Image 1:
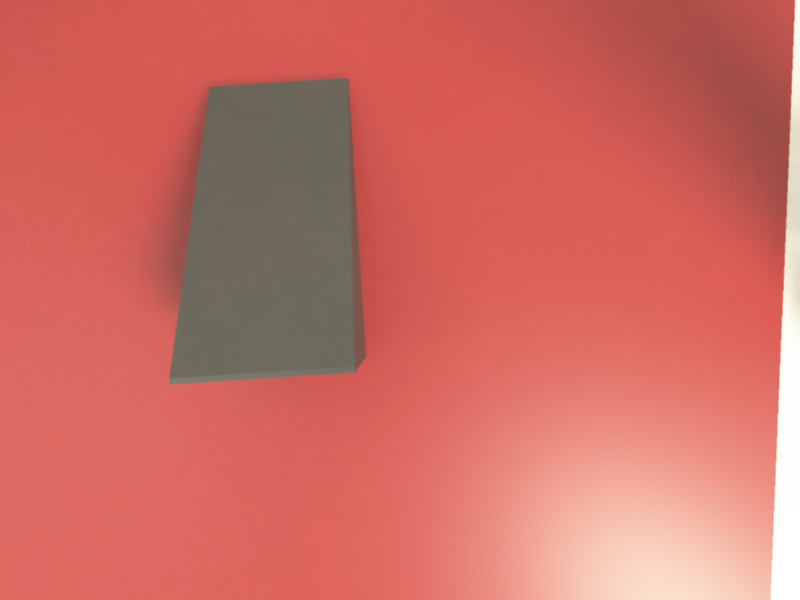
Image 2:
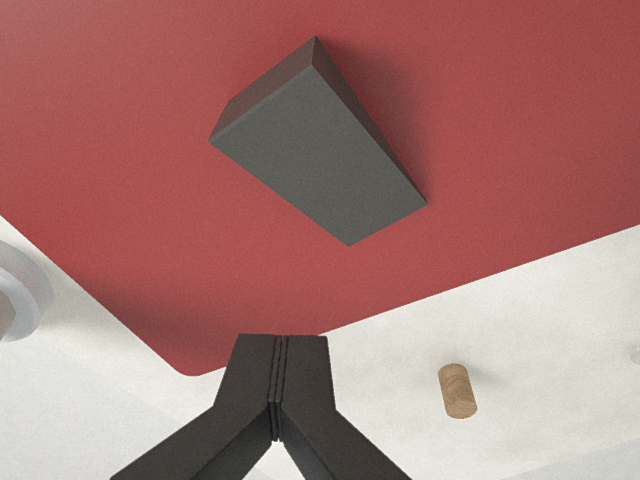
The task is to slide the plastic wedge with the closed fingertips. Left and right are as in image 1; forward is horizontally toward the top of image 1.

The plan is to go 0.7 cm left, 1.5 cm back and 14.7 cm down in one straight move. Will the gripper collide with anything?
Yes.
